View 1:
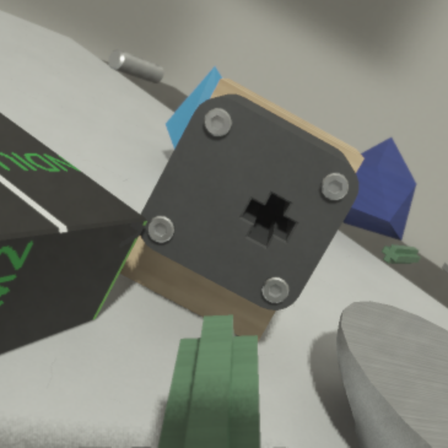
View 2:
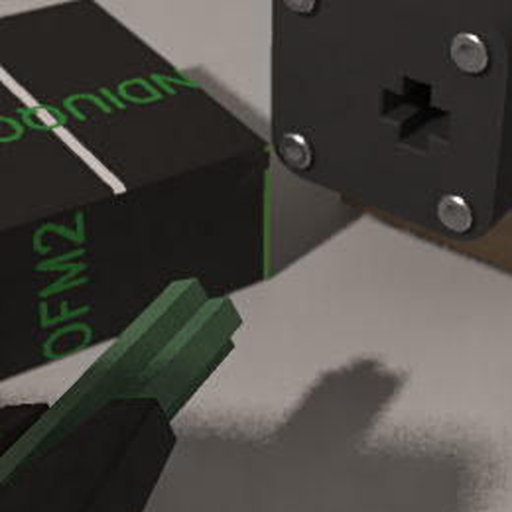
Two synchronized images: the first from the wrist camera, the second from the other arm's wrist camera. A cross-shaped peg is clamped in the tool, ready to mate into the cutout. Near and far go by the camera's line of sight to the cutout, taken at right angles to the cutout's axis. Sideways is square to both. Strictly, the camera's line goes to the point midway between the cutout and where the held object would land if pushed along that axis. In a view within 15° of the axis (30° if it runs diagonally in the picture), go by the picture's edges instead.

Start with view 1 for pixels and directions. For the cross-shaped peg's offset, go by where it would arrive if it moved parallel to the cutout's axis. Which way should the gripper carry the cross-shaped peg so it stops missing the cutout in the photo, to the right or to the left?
It should carry it to the right.
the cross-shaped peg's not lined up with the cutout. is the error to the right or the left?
to the left
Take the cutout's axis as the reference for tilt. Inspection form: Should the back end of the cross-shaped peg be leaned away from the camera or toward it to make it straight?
The back end should be leaned 4° toward the camera.
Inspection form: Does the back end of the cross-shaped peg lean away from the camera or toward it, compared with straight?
The back end leans 4° away from the camera.
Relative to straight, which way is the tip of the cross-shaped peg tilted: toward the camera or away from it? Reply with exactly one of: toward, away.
toward
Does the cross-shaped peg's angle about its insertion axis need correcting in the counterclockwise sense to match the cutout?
No.
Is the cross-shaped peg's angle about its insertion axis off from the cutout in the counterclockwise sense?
Yes.
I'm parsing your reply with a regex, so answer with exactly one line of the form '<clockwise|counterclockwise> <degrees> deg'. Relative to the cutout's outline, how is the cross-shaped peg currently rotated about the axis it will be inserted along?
counterclockwise 29 deg
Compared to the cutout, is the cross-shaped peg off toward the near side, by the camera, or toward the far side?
Toward the far side, 6.5 mm.
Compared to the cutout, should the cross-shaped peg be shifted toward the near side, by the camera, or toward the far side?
Toward the near side, 6.5 mm.
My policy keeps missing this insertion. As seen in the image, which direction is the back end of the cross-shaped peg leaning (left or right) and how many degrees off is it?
Right, 6 degrees
